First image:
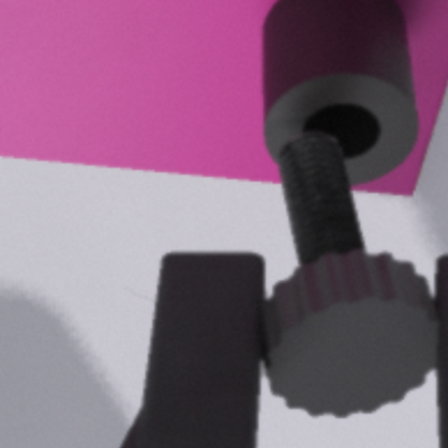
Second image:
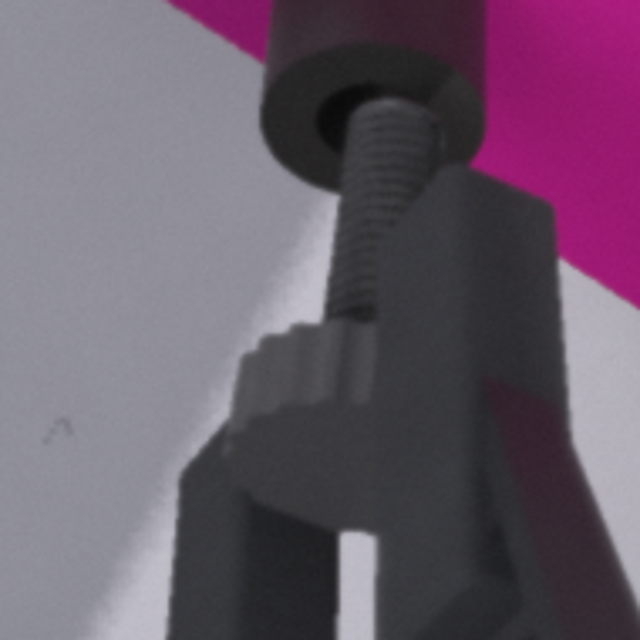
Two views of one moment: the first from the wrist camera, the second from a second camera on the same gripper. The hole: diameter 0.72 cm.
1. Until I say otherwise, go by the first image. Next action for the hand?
Swing the gripped part's tail end 7 degrees to the left, pivoting on its leading end. Move the gripped part 3.1 mm to the right. Then slide it straight in.

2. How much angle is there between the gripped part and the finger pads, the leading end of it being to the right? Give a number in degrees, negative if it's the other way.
-11

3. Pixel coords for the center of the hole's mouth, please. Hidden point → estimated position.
(341, 131)

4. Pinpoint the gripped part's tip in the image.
(308, 154)

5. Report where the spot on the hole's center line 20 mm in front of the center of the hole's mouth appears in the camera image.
(354, 303)

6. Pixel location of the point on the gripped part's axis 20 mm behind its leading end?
(348, 328)

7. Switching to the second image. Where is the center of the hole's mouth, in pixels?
(372, 123)

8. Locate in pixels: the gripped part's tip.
(397, 126)

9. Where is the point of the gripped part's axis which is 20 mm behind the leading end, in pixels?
(360, 418)

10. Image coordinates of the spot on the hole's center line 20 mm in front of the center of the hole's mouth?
(358, 387)

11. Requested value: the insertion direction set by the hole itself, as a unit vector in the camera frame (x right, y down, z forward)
[0.02, -0.61, 0.79]

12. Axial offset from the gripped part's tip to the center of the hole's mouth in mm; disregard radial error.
2.7 mm

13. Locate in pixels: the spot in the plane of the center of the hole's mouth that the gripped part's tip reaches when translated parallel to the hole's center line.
(398, 94)

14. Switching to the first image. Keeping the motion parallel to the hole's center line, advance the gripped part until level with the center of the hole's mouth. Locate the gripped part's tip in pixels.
(307, 133)
